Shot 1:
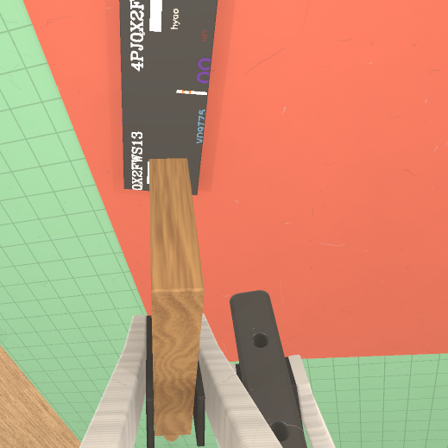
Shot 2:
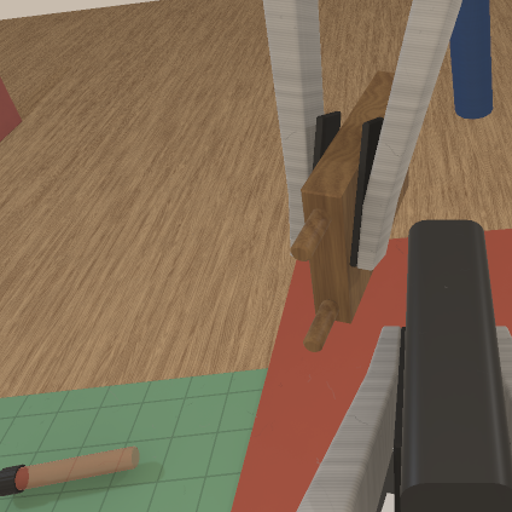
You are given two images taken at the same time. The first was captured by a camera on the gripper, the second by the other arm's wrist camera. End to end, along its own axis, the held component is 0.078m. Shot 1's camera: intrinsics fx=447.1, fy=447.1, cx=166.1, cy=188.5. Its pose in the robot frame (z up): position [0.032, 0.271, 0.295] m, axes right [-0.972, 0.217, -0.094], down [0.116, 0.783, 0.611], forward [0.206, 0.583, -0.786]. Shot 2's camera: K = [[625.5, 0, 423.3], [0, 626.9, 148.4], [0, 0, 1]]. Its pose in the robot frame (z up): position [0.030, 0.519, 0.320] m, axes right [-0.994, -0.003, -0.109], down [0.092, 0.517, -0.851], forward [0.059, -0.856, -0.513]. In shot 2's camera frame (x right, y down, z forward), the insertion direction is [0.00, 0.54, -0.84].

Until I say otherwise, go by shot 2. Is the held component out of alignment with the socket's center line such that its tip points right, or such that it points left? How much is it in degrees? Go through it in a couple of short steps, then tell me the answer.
Tip at (306, 303)
30 mm back along its center line: (347, 222)
If it were straight, that would be at (323, 221)
The difference has a component of 24.6 px right
At about 3.66 px/mm, that's 24.6 / 3.66 = 6.7 mm
Its back end leans asin(6.7 / 30) = 13° that way, so its tip points left
Answer: Left, 13°

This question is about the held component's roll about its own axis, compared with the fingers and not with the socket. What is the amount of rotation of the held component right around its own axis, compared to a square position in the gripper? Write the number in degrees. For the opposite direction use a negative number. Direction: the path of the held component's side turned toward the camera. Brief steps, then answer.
Across its tip, its midline runs from (296, 301) to (316, 305)
Square in the fingers, that would run from (296, 301) to (316, 305)
So it's rolled about 0°
Answer: 0

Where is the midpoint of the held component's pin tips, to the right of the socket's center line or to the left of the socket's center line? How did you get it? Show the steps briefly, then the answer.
Tip at (306, 303), socket at (447, 305)
Gap along the axis ≈ 2.6 mm
Pushed straight in, it lands at (304, 312)
Its miss has a component of 142.3 px left
Scale that way ≈ 4.35 px/mm
Offset = 142.3 / 4.35 = 32.7 mm
Answer: Left

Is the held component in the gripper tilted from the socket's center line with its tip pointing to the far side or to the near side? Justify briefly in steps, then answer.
Tip at (306, 303)
30 mm back along its center line: (347, 222)
If it were straight, that would be at (323, 221)
The difference has a component of 3.1 px to the near side
At about 2.82 px/mm, that's 3.1 / 2.82 = 1.1 mm
Its back end leans asin(1.1 / 30) = 2° that way, so its tip points to the far side
Answer: Far side

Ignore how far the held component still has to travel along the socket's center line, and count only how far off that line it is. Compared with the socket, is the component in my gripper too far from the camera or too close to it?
It's too far from the camera.

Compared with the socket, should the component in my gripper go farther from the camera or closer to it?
It should go closer to the camera.

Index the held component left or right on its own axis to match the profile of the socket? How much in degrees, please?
Left, 1°

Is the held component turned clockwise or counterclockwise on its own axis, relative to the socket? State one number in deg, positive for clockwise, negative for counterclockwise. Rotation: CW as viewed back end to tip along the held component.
-1

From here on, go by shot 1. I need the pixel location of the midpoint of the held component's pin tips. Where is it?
(168, 385)

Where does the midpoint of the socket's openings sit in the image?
(268, 381)

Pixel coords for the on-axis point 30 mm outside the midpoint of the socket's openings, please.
(260, 329)

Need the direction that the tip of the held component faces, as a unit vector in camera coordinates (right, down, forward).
[-0.01, 0.78, 0.63]

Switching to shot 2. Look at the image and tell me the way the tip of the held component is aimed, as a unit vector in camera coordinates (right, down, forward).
[-0.23, 0.54, -0.81]

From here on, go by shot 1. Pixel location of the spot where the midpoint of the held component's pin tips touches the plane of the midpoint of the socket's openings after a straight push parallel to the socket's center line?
(170, 389)

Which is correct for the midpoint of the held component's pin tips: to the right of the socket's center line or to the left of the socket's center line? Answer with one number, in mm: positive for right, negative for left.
-32.3

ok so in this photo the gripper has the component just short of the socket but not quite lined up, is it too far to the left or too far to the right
too far to the left
